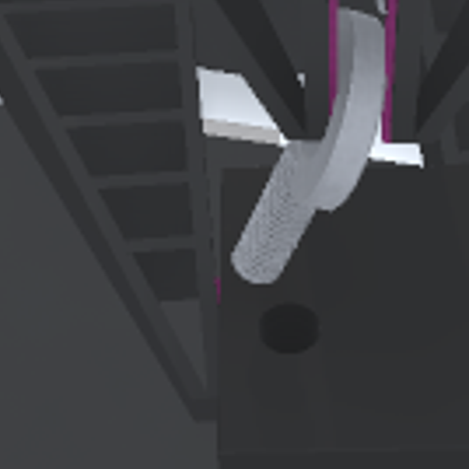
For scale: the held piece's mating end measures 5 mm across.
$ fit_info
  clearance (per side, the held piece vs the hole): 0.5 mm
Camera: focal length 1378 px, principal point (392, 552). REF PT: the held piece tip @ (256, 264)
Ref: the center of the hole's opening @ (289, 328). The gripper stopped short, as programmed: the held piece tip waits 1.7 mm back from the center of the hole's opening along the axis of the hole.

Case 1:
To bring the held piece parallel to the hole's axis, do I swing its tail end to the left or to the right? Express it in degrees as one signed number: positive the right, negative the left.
-21
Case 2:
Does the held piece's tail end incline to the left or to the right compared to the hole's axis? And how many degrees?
right, 21°
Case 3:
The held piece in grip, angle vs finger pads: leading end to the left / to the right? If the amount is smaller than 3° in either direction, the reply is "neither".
left
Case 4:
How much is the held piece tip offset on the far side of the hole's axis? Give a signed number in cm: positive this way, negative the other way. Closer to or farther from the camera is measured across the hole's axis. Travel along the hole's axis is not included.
0.65
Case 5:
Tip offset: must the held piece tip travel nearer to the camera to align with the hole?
yes
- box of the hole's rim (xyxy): [257, 303, 321, 353]
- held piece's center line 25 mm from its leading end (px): (353, 77)
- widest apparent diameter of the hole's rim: 64 px
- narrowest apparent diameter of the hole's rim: 50 px
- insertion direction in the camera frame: [-0.03, 0.48, 0.87]
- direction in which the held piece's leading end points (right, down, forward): [-0.40, 0.44, 0.81]
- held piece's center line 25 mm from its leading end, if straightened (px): (240, 55)
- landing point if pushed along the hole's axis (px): (257, 276)
